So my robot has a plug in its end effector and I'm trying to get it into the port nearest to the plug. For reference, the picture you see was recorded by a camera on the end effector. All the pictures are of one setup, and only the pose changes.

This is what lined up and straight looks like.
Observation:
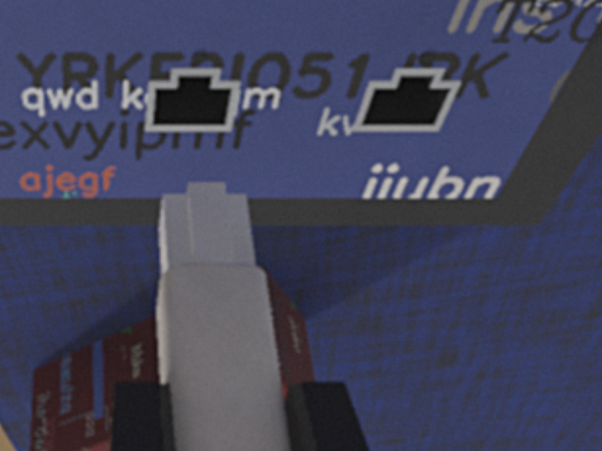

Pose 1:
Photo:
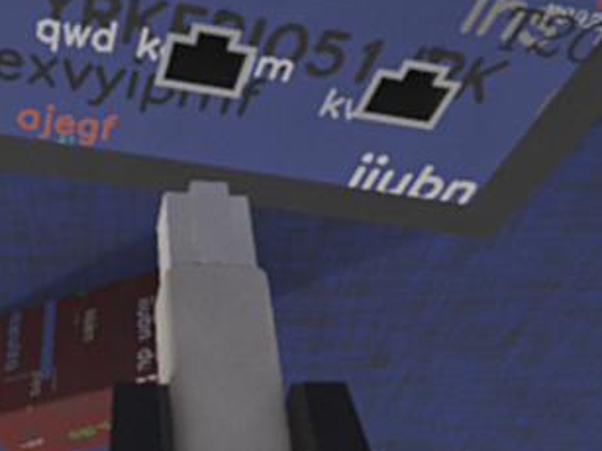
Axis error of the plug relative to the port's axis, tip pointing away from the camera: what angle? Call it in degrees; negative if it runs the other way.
1
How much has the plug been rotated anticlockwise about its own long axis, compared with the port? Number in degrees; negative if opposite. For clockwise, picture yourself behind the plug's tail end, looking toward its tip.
5
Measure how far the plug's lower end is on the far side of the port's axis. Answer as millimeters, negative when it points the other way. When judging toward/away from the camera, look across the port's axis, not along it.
2.6
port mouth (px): [204, 66]
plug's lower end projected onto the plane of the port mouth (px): [195, 82]

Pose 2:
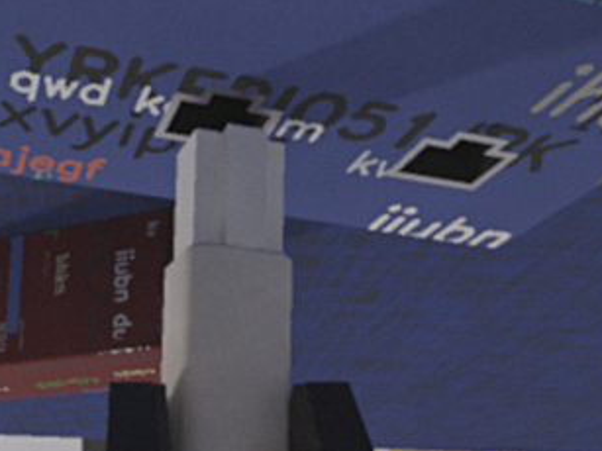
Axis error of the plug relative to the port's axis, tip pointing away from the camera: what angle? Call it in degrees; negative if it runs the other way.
-6
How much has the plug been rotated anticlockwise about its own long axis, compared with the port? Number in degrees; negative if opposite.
-1
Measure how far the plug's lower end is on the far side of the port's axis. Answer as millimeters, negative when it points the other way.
0.3
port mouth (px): [216, 124]
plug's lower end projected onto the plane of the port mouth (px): [230, 124]

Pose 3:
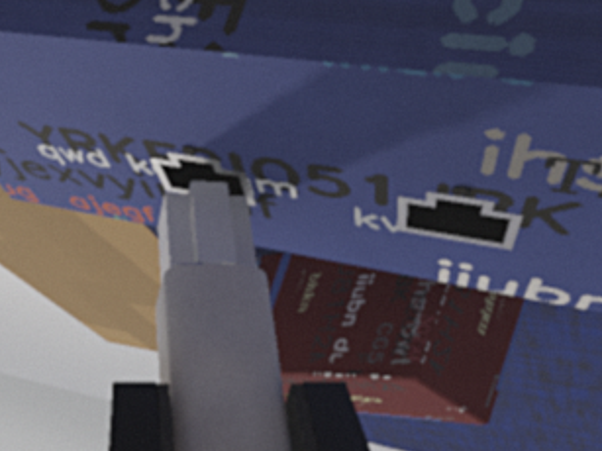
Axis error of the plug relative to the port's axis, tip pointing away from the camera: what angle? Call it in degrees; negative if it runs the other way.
26
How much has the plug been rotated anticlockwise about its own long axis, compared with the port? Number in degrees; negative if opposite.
-21
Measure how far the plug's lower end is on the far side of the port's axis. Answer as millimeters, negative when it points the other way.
2.2
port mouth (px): [203, 181]
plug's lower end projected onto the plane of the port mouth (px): [208, 190]

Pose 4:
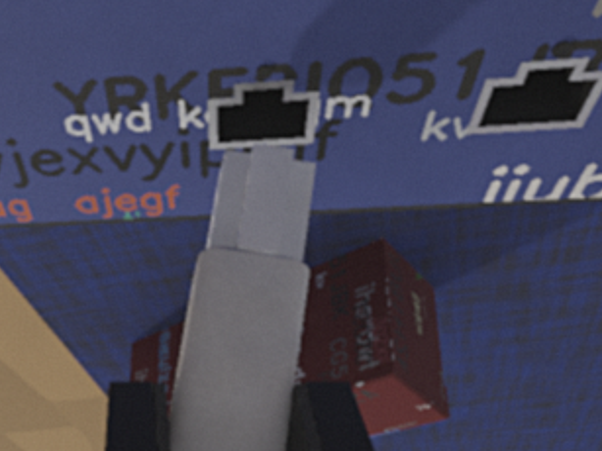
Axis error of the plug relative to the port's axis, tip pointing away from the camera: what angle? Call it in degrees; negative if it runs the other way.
-6
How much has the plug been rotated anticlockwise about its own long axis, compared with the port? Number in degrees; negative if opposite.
-9
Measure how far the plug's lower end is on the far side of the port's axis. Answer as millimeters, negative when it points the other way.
1.6
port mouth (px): [261, 121]
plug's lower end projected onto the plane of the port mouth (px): [265, 130]
